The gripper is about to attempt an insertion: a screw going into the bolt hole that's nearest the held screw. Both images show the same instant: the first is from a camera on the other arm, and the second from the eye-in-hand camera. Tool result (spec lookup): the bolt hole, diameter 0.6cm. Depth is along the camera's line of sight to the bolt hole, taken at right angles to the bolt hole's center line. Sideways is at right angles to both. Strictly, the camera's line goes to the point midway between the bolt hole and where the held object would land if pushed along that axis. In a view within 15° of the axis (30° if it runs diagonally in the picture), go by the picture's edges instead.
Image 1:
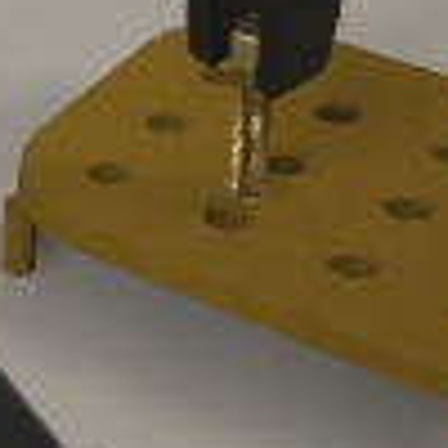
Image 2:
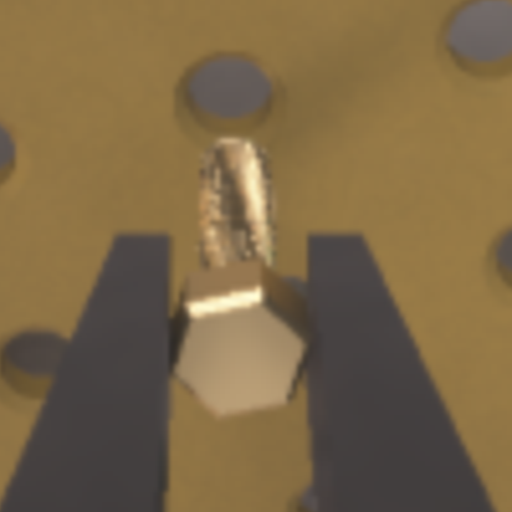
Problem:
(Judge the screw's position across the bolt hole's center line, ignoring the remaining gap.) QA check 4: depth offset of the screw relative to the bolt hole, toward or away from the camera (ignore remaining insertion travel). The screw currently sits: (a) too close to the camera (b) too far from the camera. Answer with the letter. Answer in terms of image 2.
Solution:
b
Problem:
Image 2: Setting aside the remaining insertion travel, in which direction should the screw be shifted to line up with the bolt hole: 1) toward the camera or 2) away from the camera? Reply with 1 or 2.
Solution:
1
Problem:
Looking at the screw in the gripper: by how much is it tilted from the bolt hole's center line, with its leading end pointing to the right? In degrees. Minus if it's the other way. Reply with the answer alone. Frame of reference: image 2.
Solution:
-0.1
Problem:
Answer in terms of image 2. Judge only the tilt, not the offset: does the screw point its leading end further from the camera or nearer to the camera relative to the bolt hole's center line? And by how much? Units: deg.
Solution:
1.2° further
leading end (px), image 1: (245, 193)
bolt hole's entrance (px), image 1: (225, 213)
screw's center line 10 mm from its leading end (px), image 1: (251, 134)
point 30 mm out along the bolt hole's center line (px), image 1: (248, 29)
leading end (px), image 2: (235, 168)
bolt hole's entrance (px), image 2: (230, 103)
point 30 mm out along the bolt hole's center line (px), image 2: (233, 312)
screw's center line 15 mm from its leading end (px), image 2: (237, 264)
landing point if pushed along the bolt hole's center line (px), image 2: (235, 159)
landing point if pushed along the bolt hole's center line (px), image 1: (243, 202)
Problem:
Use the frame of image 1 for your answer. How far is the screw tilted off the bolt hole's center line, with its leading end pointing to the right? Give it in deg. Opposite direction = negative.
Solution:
0.8
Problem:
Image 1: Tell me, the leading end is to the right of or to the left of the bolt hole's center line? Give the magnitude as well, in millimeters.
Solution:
2.2 mm right
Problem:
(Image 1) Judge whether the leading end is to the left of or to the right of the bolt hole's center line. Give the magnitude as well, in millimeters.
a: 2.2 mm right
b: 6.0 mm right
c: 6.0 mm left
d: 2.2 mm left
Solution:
a
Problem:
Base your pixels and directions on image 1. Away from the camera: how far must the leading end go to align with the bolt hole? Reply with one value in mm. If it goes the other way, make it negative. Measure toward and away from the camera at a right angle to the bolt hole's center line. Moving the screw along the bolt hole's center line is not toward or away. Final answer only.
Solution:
-3.6
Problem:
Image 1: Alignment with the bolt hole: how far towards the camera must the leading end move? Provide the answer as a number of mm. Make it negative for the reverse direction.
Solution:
3.6
